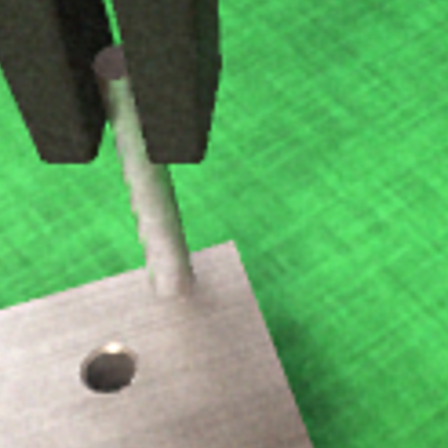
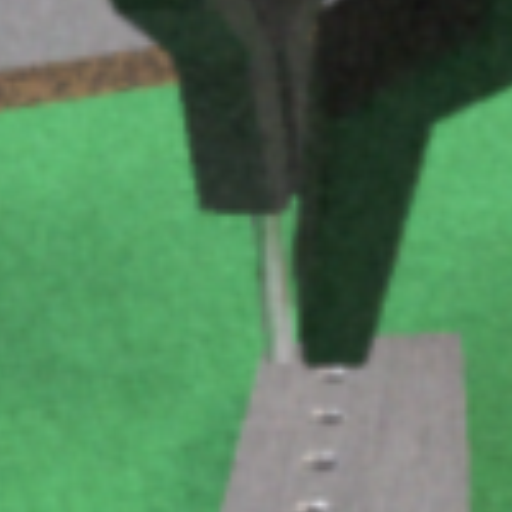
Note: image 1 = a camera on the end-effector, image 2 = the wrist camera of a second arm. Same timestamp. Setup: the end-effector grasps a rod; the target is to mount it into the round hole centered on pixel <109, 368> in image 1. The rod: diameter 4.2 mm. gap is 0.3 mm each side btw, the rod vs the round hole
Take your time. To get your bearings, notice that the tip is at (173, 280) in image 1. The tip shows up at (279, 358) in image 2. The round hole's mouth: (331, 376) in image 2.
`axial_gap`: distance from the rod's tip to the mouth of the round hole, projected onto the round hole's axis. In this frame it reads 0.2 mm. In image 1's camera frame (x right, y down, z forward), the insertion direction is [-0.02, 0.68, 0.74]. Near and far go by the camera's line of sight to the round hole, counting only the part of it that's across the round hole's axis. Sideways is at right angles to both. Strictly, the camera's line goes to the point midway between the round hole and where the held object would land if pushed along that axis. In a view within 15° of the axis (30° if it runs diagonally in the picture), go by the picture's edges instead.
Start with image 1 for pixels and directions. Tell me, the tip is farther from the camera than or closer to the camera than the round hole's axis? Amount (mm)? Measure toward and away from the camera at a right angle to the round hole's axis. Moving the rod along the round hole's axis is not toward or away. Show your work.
Image 1: tip at (173, 280), round hole at (109, 368)
Image 2: tip at (279, 358), round hole at (331, 376)
Let g be the gap along the axis, d the offset away from image 1's camera, and s the offset to the right in image 1
s ≈ 7.9 mm
In image 1 it looks 6.3 mm out along the axis: 0.6 g + 0.8 d - 0.04 s = 6.3
In image 2 it looks 3.4 mm out along the axis: 0.93 g + 0.04 d + 0.36 s = 3.4
Solving: g = 0.3 mm, d = 8.1 mm
Answer: farther, 8.1 mm
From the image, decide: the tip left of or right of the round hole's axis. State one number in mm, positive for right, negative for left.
7.9
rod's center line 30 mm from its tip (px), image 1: (118, 62)
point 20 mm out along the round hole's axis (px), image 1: (66, 232)
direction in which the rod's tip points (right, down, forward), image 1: [-0.02, 0.67, 0.75]
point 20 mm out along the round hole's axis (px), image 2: (318, 239)
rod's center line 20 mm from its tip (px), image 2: (267, 225)
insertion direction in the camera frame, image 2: [0.12, 0.93, 0.34]
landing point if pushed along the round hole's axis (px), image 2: (279, 359)
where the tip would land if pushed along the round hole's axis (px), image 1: (173, 281)
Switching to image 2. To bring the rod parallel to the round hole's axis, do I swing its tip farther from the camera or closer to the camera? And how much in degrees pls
closer, 1°
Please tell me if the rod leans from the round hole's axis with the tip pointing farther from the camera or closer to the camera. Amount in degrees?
farther, 1°
